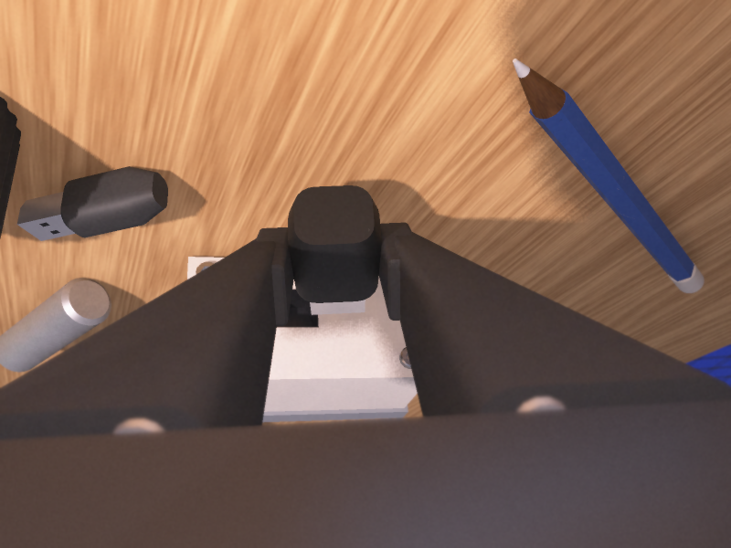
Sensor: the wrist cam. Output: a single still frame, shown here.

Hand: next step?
Swing the gripped power connector's tail end 10° right and 3° farther from the camera, pivoting on its tip. Move the gripped power connector 10.5 mm left. Then guide it straight in.
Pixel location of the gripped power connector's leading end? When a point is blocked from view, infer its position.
(337, 293)
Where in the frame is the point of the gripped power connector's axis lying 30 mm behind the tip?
(334, 234)
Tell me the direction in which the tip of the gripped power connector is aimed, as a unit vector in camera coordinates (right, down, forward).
[-0.02, 0.47, 0.88]
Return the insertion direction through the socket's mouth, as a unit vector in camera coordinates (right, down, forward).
[-0.19, 0.47, 0.86]
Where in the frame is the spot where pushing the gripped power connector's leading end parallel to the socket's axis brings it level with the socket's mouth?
(329, 316)
